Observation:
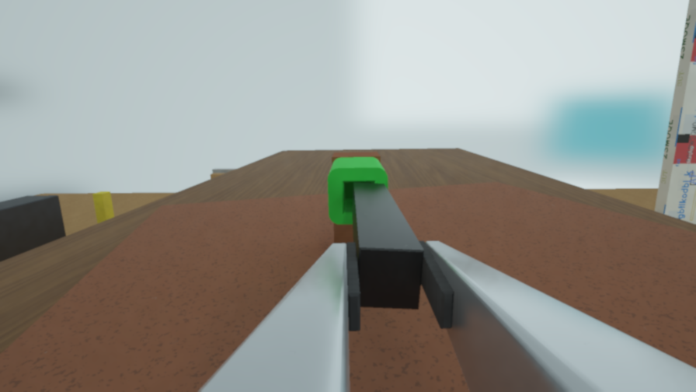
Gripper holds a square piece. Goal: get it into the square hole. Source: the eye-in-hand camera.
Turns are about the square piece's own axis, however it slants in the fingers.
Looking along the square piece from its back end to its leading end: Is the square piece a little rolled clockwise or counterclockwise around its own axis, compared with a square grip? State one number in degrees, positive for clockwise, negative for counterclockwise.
4
